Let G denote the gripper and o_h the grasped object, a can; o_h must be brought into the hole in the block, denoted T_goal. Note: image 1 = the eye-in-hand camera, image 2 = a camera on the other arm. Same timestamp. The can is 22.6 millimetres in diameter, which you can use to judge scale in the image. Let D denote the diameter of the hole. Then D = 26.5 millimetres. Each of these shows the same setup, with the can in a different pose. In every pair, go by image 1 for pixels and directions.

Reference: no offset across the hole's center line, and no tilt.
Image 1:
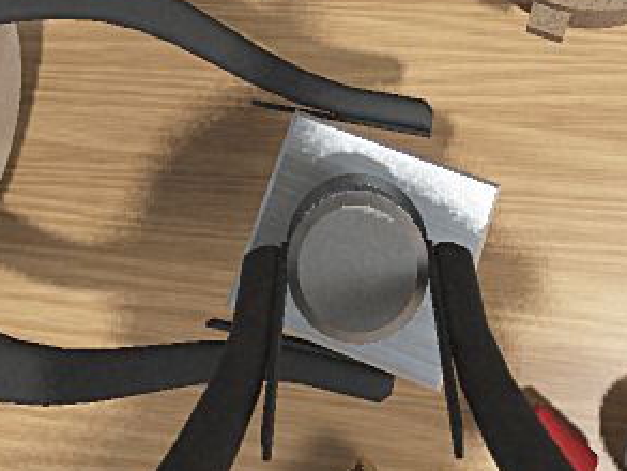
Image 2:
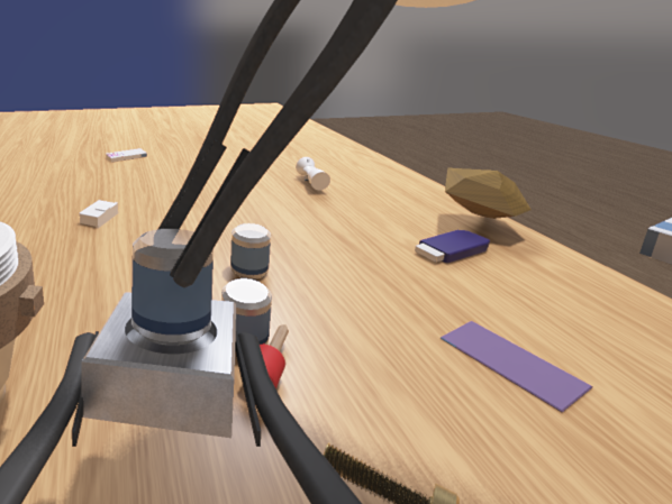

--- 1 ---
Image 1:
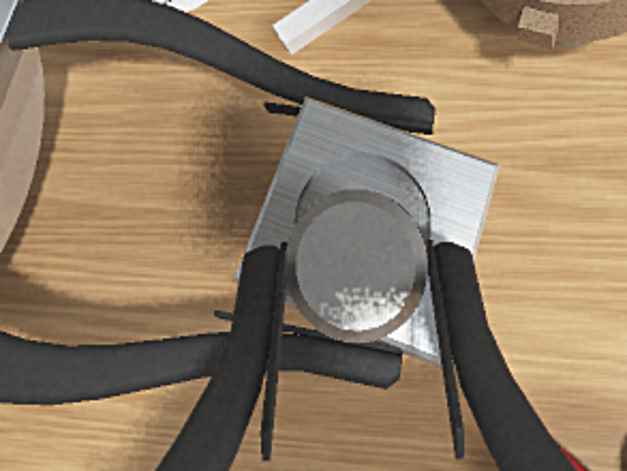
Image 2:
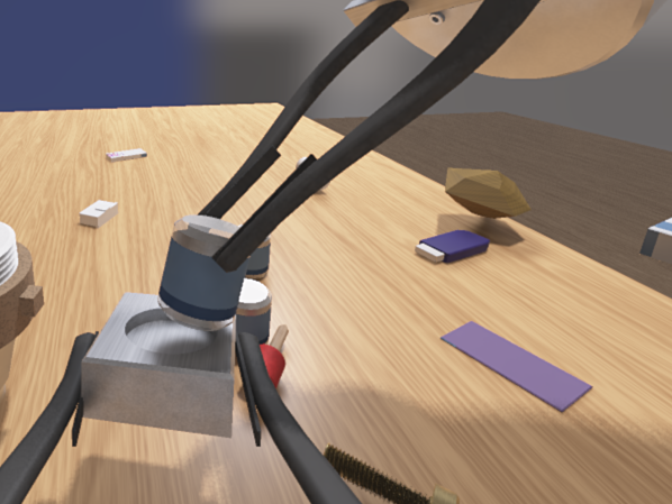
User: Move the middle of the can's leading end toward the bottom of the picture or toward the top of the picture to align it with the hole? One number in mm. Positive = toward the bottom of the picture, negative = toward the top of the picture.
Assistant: -6.6
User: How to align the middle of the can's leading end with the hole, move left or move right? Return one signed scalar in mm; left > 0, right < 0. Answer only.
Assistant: -0.1
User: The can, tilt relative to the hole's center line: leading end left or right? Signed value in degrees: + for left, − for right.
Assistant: -2

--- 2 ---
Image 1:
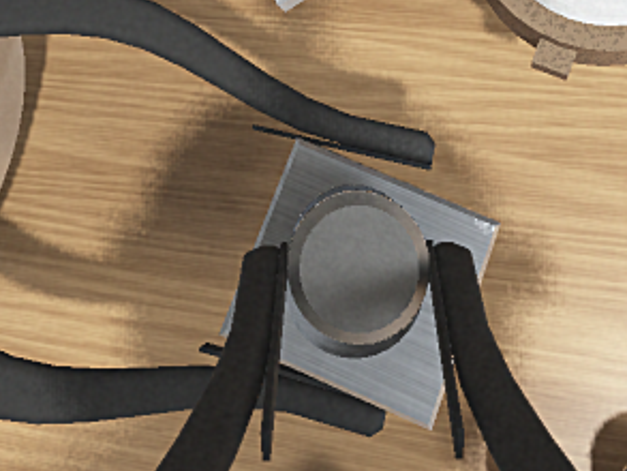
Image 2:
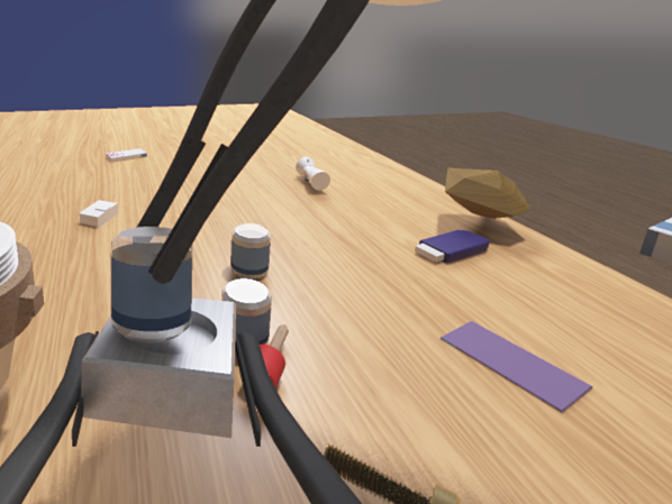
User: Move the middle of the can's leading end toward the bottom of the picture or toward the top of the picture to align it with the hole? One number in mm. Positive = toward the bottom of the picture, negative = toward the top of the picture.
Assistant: 5.8
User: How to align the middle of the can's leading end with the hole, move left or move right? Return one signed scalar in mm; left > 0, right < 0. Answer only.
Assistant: -0.1
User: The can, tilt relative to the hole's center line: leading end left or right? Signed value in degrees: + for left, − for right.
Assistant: 2

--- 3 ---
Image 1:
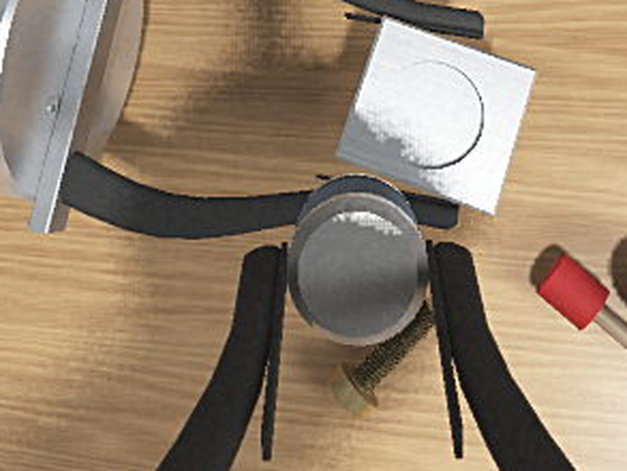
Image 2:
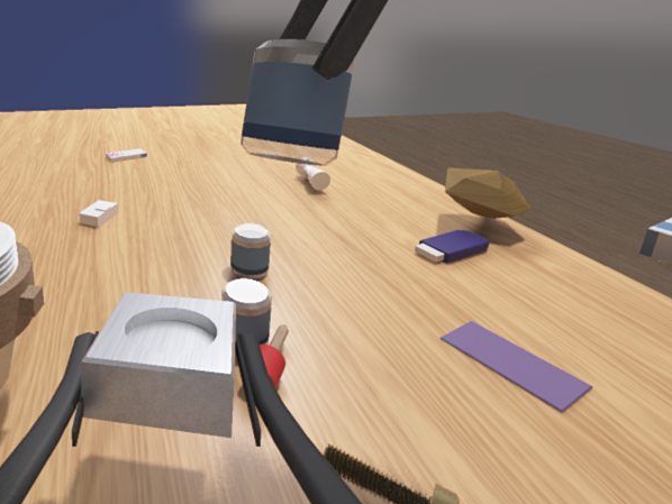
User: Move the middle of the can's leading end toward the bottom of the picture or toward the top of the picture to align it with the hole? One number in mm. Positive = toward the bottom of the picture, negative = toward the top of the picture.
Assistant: -23.1
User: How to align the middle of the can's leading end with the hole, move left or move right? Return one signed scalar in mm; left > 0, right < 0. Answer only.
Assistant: -19.1
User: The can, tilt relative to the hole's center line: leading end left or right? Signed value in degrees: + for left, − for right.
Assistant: 0
